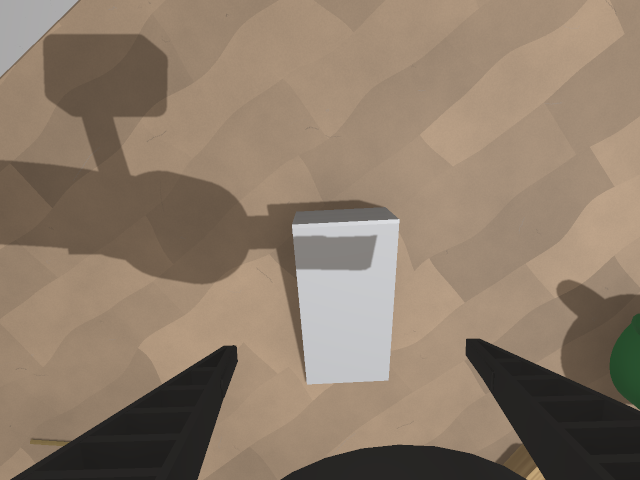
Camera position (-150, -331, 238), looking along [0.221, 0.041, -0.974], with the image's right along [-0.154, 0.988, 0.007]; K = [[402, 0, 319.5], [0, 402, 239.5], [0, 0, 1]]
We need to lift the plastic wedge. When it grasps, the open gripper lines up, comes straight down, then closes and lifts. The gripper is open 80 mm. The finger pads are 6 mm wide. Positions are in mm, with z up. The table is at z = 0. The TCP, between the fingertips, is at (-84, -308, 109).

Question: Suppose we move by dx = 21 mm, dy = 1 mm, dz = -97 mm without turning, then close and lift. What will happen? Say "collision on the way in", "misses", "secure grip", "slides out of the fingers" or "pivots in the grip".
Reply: secure grip
